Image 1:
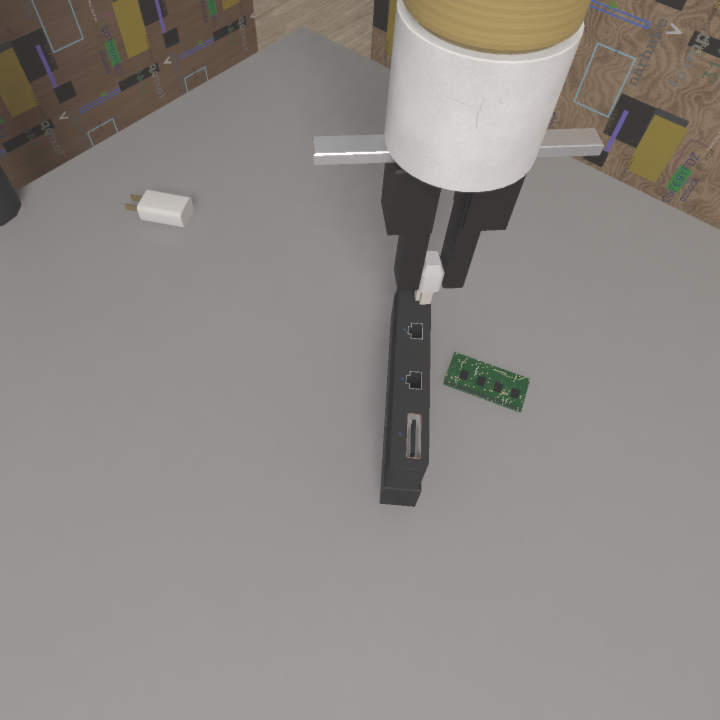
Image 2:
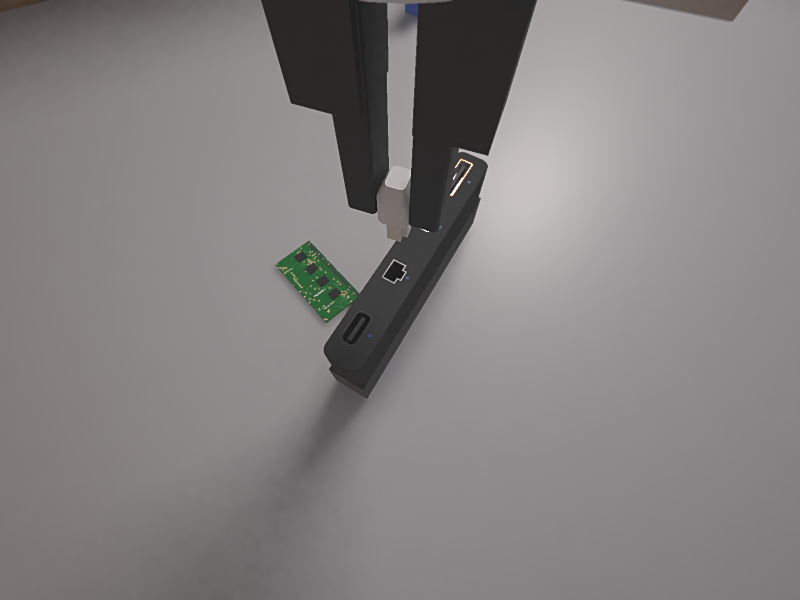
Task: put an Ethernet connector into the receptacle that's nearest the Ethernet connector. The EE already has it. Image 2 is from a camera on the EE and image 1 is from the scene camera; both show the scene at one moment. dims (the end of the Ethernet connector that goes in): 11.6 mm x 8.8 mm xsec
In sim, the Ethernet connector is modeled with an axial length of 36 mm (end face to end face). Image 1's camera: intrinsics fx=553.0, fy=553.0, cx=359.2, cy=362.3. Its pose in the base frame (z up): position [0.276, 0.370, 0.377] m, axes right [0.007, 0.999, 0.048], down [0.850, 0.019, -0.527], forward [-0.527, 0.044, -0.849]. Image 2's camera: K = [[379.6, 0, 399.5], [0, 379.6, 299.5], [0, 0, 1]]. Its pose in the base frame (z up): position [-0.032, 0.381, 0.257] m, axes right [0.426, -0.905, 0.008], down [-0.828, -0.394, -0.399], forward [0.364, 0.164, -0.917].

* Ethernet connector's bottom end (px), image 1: [423, 297]
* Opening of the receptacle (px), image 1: [417, 331]
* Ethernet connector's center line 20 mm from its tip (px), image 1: [428, 276]
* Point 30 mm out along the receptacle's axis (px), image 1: [423, 304]
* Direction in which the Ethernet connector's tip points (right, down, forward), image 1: [-0.05, 0.53, 0.85]
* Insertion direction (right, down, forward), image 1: [-0.05, 0.53, 0.85]
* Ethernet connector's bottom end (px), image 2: [397, 230]
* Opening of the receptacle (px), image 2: [394, 271]
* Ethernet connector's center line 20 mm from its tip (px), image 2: [398, 203]
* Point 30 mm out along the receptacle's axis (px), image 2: [393, 242]
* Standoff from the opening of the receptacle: 39 mm
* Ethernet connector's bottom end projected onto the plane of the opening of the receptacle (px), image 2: [397, 269]
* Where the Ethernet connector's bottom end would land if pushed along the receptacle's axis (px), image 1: [415, 333]

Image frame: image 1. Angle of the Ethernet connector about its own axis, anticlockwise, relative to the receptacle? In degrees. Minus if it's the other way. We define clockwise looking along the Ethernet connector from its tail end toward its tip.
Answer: 11

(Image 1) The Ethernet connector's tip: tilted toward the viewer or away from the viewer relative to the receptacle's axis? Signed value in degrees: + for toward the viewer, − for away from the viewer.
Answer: 0

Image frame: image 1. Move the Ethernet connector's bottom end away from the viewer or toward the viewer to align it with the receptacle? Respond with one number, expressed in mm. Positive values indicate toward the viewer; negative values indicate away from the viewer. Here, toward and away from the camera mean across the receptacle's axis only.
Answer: -2

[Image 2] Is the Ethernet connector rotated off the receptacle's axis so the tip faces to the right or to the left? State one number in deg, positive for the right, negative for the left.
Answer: 0
